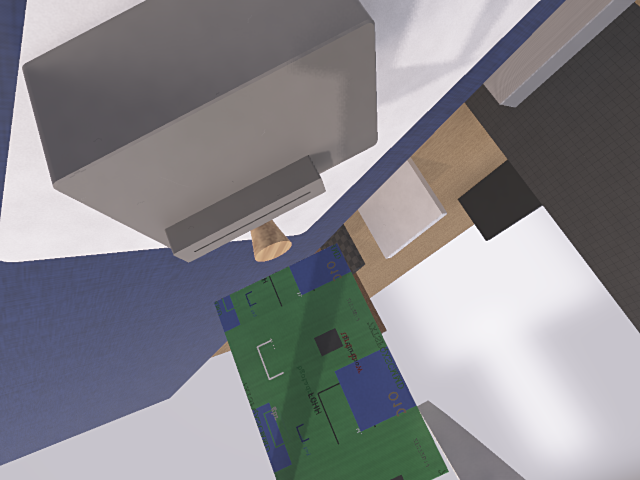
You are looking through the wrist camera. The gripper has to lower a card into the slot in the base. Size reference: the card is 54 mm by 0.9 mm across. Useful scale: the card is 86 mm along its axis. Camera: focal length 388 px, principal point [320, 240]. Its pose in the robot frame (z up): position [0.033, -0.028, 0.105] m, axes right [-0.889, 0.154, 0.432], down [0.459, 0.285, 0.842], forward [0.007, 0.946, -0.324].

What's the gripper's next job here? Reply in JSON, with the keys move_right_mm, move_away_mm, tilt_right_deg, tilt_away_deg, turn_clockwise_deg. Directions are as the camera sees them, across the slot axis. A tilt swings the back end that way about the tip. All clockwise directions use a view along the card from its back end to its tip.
{"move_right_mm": 0.0, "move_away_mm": 0.0, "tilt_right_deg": 2, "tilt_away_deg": 0, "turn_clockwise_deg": 0}
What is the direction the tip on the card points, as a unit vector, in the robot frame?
[-0.03, 0.00, -1.00]
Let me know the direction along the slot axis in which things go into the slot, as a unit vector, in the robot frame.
[0.00, 0.00, -1.00]
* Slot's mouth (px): [252, 221]
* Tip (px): [275, 272]
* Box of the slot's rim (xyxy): [196, 192, 308, 251]
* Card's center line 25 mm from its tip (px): [300, 331]
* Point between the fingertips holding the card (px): [351, 450]
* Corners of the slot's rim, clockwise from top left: [196, 250], [307, 192], [308, 193], [197, 251]
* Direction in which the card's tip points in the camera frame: [-0.41, -0.86, 0.32]
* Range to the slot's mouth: 16.4 cm
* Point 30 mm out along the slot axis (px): [281, 285]
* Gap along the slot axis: 0.0243 m
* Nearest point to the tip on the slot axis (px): [275, 272]
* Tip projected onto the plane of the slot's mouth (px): [252, 221]
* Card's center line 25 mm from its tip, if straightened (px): [301, 330]
